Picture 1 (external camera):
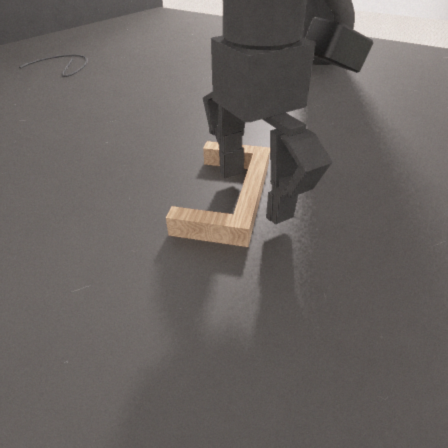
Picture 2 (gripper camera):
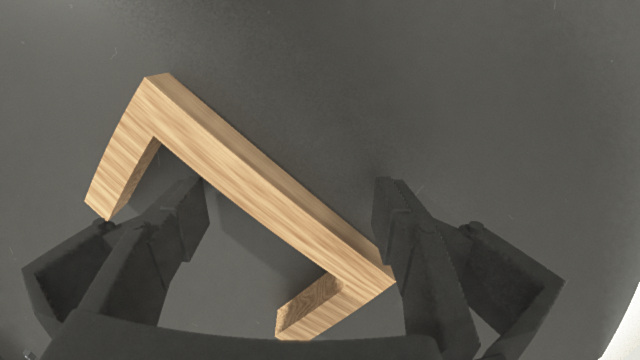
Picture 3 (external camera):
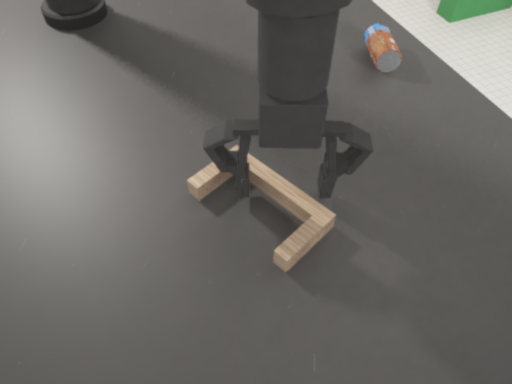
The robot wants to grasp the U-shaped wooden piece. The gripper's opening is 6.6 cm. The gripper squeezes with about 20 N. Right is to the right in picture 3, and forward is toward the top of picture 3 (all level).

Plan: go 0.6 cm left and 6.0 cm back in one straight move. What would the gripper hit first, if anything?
The U-shaped wooden piece
